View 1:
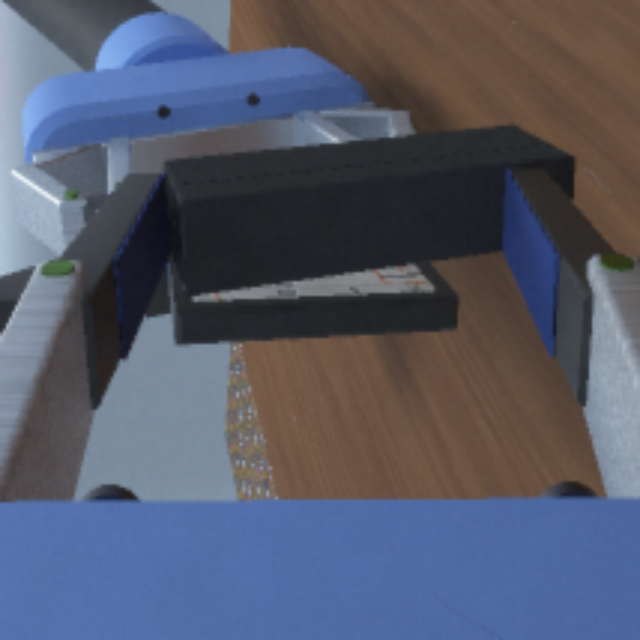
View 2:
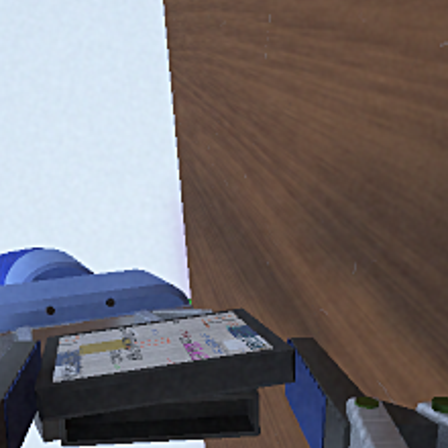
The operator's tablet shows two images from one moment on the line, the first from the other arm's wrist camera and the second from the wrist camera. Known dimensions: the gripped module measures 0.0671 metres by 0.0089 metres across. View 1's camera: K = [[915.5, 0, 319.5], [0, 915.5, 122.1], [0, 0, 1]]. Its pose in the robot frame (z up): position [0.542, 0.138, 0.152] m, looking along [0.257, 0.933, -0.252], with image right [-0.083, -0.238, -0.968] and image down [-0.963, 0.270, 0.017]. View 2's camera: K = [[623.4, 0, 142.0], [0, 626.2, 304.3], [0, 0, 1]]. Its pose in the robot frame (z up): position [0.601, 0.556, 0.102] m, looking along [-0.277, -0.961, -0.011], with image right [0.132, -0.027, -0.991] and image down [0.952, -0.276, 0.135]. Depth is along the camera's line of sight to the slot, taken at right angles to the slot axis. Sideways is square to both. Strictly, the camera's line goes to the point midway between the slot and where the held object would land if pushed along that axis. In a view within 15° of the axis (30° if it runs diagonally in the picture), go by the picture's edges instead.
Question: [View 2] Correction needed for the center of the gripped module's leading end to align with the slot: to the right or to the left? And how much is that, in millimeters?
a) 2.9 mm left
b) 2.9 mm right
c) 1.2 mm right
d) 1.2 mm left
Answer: b

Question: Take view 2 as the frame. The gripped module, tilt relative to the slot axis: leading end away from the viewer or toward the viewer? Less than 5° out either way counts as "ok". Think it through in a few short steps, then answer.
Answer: If it were straight, the gripped module would be seen about 17° from end-on
It's seen about 15° from end-on
Its rear end leans 17 - 15 = 2° toward the viewer, so its leading end points away from the viewer
Answer: ok

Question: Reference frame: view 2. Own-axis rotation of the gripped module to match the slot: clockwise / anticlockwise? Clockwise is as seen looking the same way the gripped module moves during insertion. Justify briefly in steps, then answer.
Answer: Across its leading end, its midline runs from (53, 348) to (238, 320)
Matched to the slot, that would run from (53, 342) to (238, 326)
So it's rolled about 4° anticlockwise
Answer: clockwise

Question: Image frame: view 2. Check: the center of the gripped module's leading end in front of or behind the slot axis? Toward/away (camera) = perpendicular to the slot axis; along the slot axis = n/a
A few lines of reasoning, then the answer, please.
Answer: View 2: leading end at (147, 334), slot at (159, 420)
View 1: leading end at (322, 322), slot at (349, 182)
Let g be the gap along the axis, d the offset away from view 2's camera, and s the offset to the right in view 2
s ≈ -2.9 mm
In view 2 it looks -29.2 mm out along the axis: 0.42 g + 0.91 d + 0.01 s = -29.2
In view 1 it looks 27.5 mm across the axis (down is positive): -0.66 d - 0.75 s = 27.5
Solving: g = 13.7 mm, d = -38.4 mm
Answer: in front

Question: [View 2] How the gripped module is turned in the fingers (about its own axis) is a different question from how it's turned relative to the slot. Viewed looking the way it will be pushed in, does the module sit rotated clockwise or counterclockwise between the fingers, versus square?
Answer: counterclockwise
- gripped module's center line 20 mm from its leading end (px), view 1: (306, 289)
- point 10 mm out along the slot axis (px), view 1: (334, 168)
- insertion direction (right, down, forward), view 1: [0.29, 0.25, -0.92]
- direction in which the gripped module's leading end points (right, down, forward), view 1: [0.20, 0.21, -0.96]
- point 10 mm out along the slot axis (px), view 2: (160, 432)
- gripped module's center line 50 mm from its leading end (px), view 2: (165, 378)
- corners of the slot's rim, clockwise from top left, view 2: (63, 409), (253, 398), (254, 431), (66, 441)
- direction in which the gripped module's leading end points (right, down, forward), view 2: [-0.09, -0.19, 0.98]
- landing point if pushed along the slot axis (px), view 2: (146, 323)
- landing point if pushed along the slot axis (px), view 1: (339, 349)

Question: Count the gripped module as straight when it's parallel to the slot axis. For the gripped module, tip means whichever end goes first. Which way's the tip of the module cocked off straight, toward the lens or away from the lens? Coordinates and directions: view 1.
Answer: Toward

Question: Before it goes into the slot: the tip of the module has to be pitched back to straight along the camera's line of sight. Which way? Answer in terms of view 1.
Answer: Away from the lens
